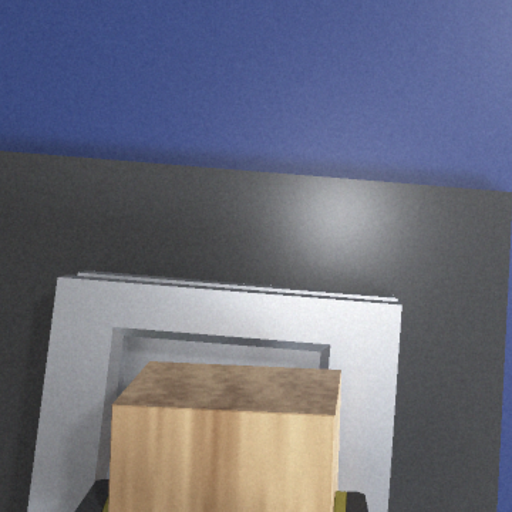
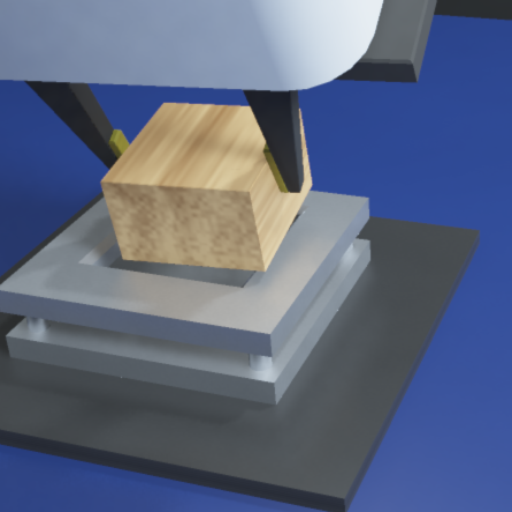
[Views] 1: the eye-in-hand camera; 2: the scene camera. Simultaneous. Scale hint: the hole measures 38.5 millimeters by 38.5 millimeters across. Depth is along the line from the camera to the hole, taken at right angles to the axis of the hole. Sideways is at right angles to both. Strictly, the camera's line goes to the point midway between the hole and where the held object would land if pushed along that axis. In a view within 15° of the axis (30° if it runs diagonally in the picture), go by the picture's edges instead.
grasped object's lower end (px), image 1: (242, 461)
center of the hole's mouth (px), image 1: (210, 450)
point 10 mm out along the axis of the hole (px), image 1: (201, 466)
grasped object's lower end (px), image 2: (220, 221)
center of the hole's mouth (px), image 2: (198, 233)
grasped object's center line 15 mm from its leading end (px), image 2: (209, 168)
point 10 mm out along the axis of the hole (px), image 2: (194, 196)
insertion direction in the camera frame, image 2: [0.02, 0.86, 0.51]
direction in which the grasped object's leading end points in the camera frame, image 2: [0.09, 0.79, 0.61]
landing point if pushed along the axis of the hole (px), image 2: (222, 237)
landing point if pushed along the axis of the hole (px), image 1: (244, 454)
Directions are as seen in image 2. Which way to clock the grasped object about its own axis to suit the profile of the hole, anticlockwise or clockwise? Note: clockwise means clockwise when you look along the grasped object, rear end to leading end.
clockwise
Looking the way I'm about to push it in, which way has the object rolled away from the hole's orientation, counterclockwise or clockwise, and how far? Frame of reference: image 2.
Counterclockwise, 3°.
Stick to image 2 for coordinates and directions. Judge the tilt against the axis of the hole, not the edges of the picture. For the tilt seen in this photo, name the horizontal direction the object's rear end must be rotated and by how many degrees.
Right, 6°
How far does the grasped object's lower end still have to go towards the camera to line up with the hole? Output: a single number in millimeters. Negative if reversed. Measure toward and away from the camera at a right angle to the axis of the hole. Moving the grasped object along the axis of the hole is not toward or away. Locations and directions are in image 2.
-3.4
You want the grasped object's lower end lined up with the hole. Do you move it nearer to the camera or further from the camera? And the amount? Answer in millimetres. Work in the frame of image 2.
3.4 mm further
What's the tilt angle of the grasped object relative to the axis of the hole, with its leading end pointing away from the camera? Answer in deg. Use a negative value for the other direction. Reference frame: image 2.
6
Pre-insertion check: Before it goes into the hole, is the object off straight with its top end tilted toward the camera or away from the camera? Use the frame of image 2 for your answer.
Its top end is tilted 6° toward the camera.
